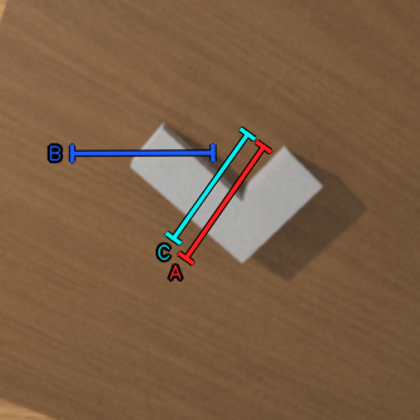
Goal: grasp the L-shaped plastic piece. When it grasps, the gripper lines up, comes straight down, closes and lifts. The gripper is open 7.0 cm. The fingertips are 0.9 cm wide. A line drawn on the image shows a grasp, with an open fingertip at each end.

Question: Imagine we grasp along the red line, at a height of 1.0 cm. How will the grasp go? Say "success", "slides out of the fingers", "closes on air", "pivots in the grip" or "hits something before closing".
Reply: success
